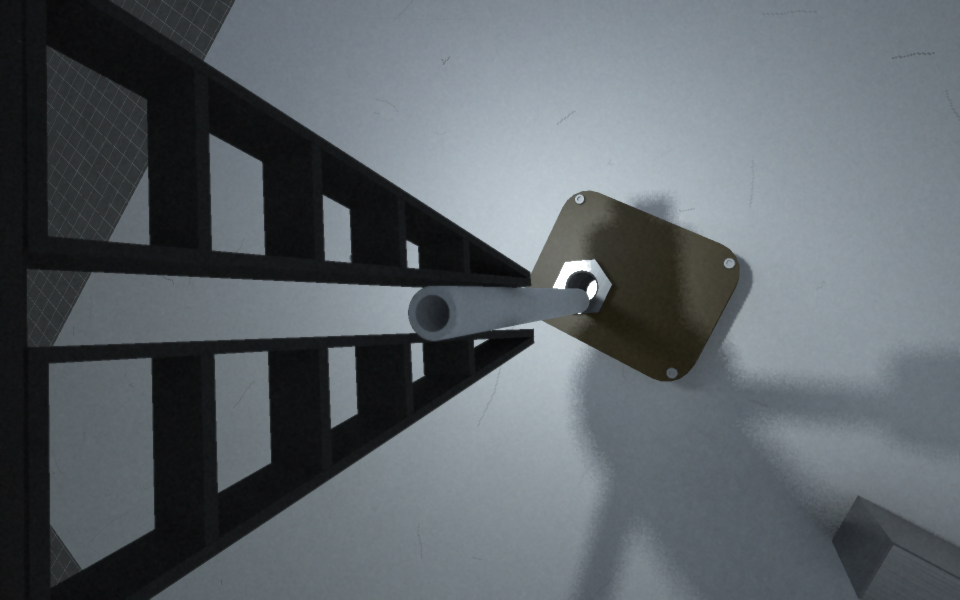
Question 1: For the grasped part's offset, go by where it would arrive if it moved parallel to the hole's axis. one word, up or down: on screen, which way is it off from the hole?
down
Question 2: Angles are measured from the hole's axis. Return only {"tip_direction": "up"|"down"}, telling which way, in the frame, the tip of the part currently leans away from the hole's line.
{"tip_direction": "up"}
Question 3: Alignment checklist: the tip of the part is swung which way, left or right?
left
